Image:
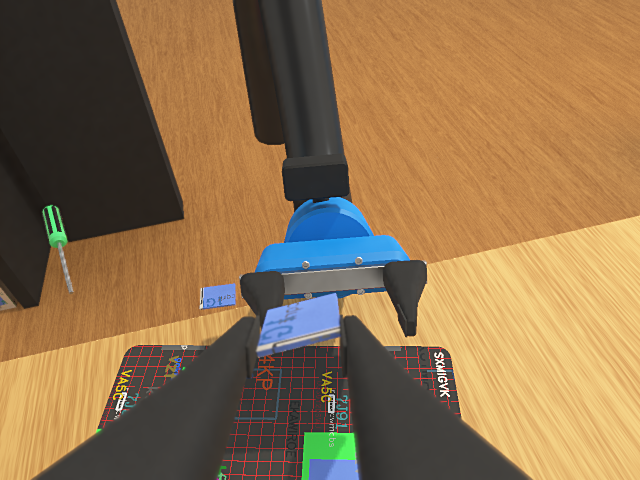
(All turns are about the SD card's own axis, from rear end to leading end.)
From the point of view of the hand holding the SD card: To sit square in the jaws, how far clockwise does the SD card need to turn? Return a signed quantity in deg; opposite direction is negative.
14

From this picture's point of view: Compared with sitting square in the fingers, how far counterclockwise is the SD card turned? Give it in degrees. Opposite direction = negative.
14

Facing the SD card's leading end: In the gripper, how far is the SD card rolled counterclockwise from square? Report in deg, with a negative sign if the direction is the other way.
-14

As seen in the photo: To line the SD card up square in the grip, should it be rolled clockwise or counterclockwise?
Clockwise
